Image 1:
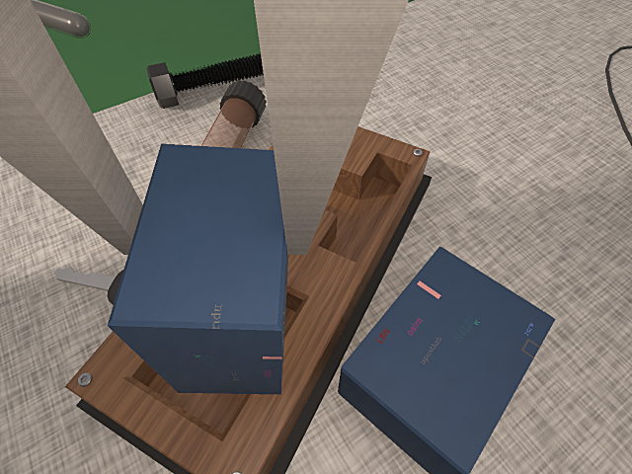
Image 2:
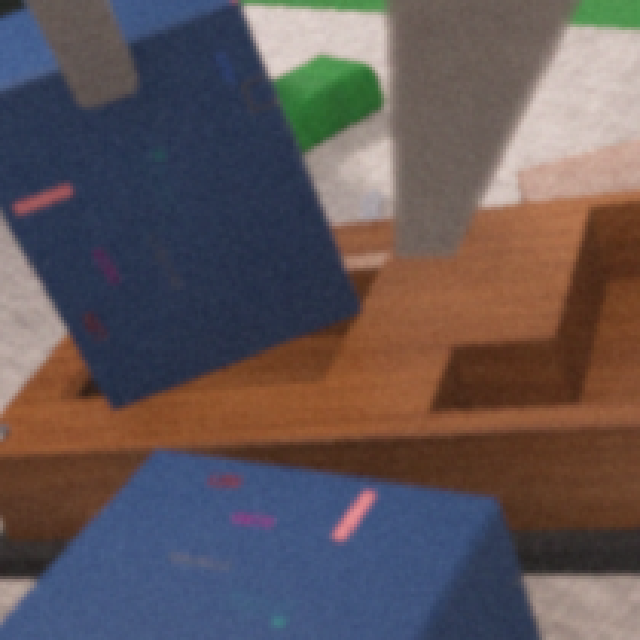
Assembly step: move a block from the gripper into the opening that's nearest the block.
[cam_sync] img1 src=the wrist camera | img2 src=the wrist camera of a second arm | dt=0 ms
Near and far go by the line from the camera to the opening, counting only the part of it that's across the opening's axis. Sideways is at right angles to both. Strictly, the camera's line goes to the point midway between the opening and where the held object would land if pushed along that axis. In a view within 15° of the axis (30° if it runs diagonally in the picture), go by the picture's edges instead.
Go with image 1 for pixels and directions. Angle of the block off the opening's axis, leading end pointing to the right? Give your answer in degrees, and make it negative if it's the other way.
-3
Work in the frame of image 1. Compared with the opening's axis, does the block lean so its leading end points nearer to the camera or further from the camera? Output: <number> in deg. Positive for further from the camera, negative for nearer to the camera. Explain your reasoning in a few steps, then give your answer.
If it were straight, the block would be seen about 25° from end-on
It's seen about 21° from end-on
Its back end leans 25 - 21 = 4° nearer to the camera, so its leading end points further from the camera
Answer: +4
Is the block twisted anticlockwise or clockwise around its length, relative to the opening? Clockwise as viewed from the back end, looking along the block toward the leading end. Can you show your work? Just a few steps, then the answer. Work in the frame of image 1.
Across its leading end, its midline runs from (194, 322) to (282, 324)
Matched to the opening, that would run from (202, 302) to (276, 344)
So it's rolled about 28° anticlockwise
Answer: Anticlockwise
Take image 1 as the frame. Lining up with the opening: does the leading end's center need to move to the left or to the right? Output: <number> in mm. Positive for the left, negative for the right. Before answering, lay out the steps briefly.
Leading end at (238, 323), opening at (221, 334)
Gap along the axis ≈ 6.0 mm
Pushed straight in, it lands at (241, 329)
Its miss has a component of 20.2 px to the right
Scale that way ≈ 2.61 px/mm
Offset = 20.2 / 2.61 = 7.7 mm
Answer: +7.7
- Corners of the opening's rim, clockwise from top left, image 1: (221, 257), (303, 298), (221, 433), (129, 375)
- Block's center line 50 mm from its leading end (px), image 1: (223, 262)
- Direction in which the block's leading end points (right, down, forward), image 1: [-0.08, 0.54, 0.84]
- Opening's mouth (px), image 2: (227, 324)
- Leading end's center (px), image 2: (230, 315)
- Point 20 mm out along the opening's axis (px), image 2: (195, 246)
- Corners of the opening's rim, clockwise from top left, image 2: (153, 281), (379, 258), (317, 376), (67, 394)
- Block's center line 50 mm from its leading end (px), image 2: (133, 112)
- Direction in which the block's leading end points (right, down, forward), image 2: [0.28, 0.81, 0.51]
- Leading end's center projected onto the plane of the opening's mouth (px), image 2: (240, 338)
